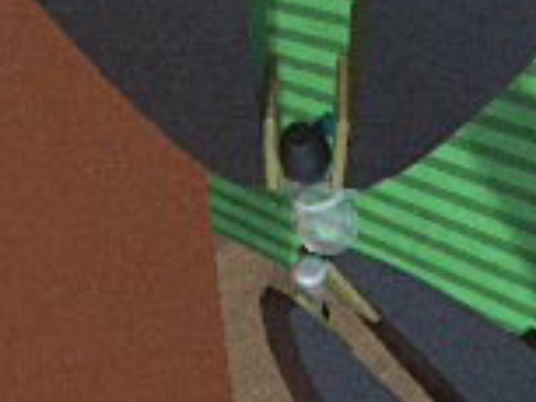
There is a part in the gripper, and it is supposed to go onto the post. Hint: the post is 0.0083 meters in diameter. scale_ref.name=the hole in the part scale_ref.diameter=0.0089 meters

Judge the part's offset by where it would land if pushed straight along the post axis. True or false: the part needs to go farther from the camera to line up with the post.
False
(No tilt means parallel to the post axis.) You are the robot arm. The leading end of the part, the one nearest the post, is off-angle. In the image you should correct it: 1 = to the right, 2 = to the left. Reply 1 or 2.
2
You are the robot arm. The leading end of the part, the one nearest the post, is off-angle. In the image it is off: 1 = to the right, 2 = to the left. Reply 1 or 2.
1
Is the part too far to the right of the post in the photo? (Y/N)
Y
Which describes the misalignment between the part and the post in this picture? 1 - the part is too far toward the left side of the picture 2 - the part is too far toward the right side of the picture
2
